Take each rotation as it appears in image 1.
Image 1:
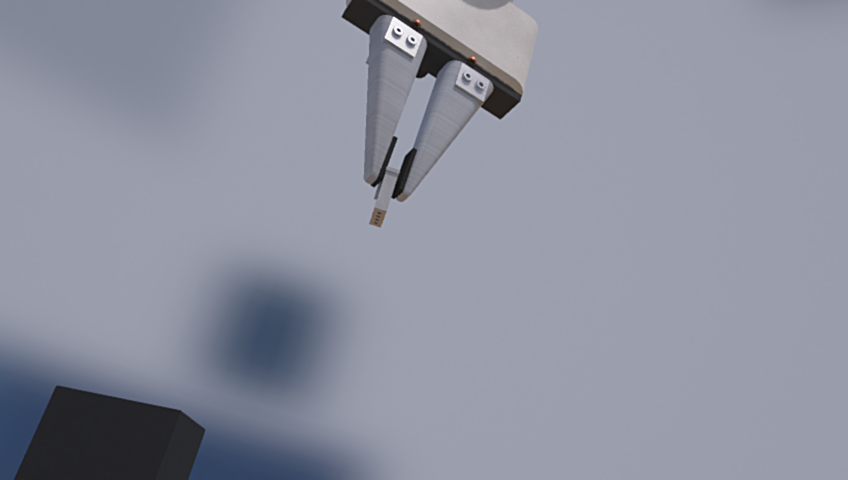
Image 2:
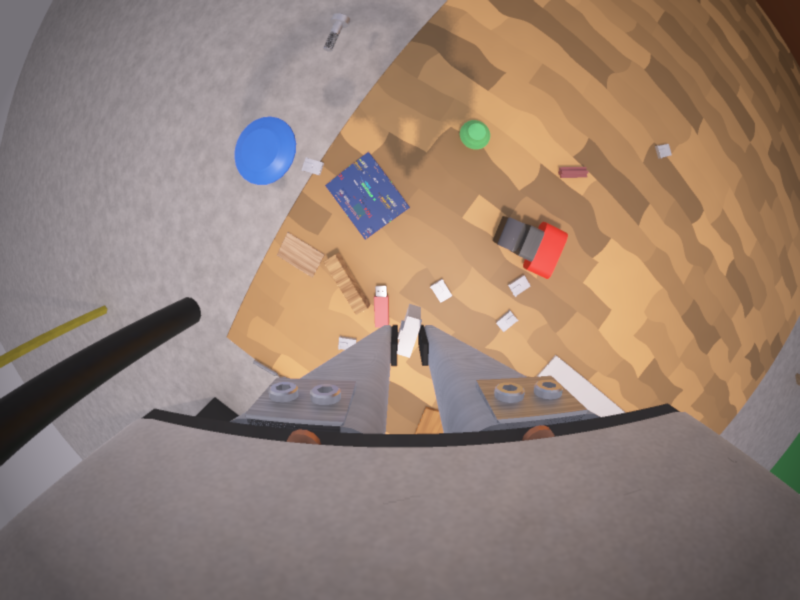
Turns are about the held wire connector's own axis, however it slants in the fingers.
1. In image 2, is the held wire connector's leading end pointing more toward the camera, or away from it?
away

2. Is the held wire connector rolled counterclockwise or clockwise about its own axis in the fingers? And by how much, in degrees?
16.6° counterclockwise

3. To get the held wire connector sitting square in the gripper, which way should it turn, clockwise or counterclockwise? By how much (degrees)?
16.6° clockwise
